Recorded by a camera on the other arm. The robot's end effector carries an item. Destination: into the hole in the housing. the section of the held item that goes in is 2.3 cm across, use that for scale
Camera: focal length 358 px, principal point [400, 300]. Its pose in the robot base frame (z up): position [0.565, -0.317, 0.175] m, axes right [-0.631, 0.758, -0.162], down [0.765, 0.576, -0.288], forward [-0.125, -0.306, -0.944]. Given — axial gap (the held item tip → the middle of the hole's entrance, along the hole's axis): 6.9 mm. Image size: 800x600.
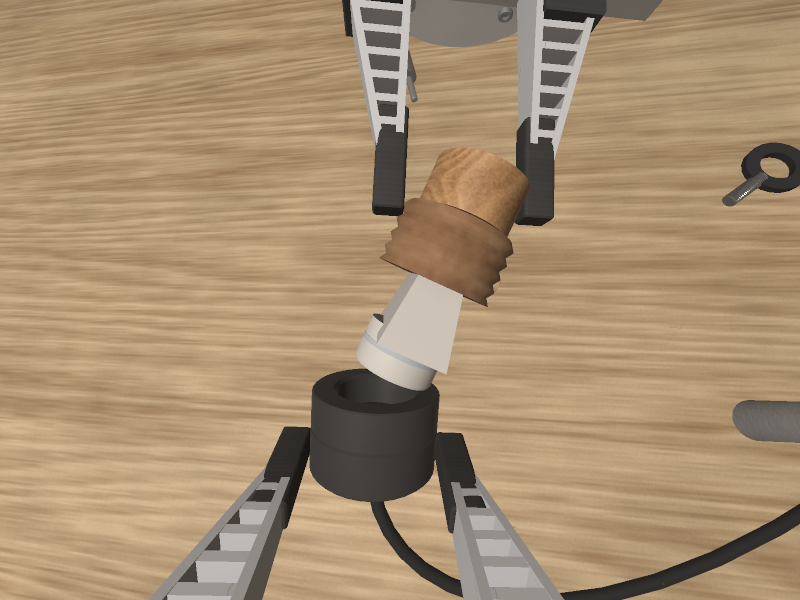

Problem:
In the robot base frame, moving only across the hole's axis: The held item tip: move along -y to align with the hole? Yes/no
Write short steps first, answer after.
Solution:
Move right ≈ -4.1 mm, along [-0.59, 0.78, -0.21]
Move to the far side ≈ 4.8 mm, along [-0.20, -0.39, -0.90]
y: -4.1 × 0.78 + 4.8 × -0.39 = -5.1 mm
Answer: yes
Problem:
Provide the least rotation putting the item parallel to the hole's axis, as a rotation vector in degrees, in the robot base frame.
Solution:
[3, 9, 19]
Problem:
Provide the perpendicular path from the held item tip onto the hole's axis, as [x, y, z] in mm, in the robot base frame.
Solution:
[1.5, -5.1, -3.5]
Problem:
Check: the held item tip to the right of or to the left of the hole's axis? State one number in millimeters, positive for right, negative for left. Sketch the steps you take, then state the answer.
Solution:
Tip at [391, 370], hole at [376, 387]
Gap along the axis ≈ 6.9 mm
Pushed straight in, it lands at [390, 394]
Its miss has a component of 14.1 px right
Scale that way ≈ 3.43 px/mm
Offset = 14.1 / 3.43 = 4.1 mm
Answer: +4.1
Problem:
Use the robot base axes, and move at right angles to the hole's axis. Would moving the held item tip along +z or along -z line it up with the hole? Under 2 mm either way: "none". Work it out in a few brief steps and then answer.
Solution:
Move right ≈ -4.1 mm, along [-0.59, 0.78, -0.21]
Move to the far side ≈ 4.8 mm, along [-0.20, -0.39, -0.90]
z: -4.1 × -0.21 + 4.8 × -0.9 = -3.5 mm
Answer: -z
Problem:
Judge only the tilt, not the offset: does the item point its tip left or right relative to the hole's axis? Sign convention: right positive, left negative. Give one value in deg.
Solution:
-21
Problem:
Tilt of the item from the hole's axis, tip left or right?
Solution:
left
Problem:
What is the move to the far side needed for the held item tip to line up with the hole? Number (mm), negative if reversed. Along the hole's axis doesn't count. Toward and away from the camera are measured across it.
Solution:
+4.8
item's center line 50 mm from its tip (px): [467, 207]
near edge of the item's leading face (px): [392, 382]
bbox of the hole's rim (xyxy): [337, 374, 415, 403]
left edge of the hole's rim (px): [337, 385]
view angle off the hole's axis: 70°
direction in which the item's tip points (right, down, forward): [-0.41, 0.91, 0.07]
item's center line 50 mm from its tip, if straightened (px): [403, 189]
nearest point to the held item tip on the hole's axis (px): [378, 364]
